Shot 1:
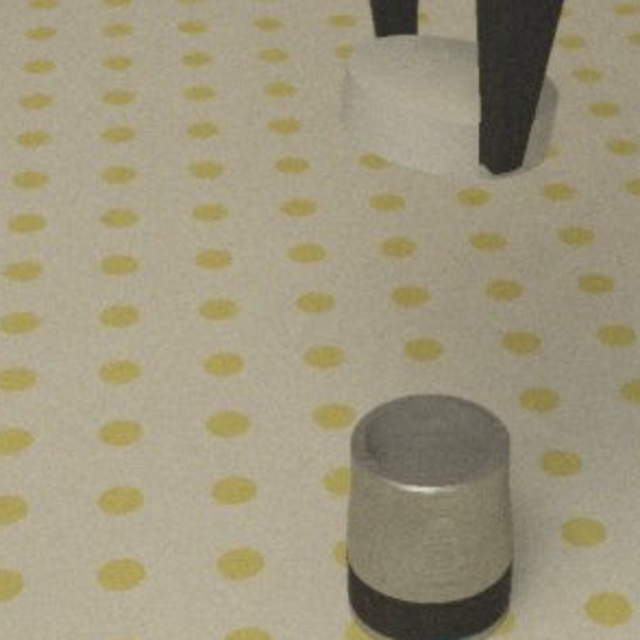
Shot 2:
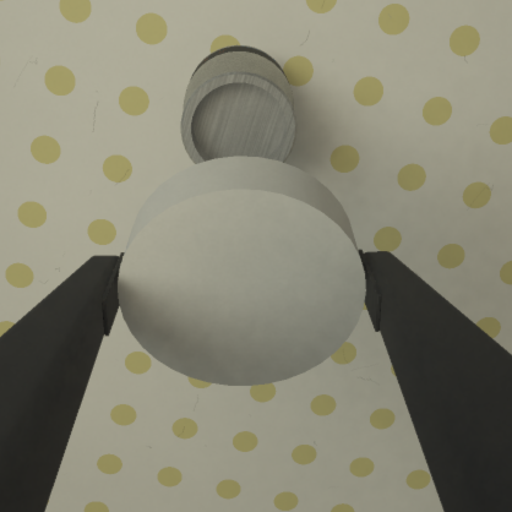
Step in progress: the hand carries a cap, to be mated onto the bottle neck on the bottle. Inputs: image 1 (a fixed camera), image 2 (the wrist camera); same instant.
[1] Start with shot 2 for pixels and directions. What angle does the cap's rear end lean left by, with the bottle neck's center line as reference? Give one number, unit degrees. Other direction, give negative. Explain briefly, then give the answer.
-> Leading end at [242, 255]
10 mm back along its center line: [242, 284]
If it were straight, that would be at [242, 278]
The difference has a component of 0.5 px left
At about 4.79 px/mm, that's 0.5 / 4.79 = 0.1 mm
Its rear end leans asin(0.1 / 10) = 1° that way, so its leading end points right
Answer: 1
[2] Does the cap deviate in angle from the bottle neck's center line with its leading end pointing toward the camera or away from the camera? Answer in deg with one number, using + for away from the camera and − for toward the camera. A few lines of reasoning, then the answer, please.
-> Leading end at [242, 255]
10 mm back along its center line: [242, 284]
If it were straight, that would be at [242, 278]
The difference has a component of 6.5 px away from the camera
At about 4.26 px/mm, that's 6.5 / 4.26 = 1.5 mm
Its rear end leans asin(1.5 / 10) = 9° that way, so its leading end points toward the camera
Answer: -9
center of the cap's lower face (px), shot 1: [444, 131]
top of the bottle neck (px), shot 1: [430, 439]
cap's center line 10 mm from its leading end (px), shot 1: [451, 92]
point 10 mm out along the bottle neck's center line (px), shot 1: [430, 409]
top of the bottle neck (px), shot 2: [239, 129]
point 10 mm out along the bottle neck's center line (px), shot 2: [239, 137]
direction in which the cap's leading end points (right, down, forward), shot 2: [-0.01, -0.42, 0.91]
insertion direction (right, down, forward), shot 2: [-0.03, -0.27, 0.96]
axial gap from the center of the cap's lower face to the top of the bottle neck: 90.4 mm
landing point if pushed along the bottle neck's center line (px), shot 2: [241, 138]
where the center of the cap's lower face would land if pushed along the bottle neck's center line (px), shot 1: [441, 434]
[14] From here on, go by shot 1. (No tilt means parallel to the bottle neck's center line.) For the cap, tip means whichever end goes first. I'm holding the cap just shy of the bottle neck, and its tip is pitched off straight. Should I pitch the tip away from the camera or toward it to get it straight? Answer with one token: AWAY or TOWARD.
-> AWAY
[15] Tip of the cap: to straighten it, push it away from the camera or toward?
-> Away
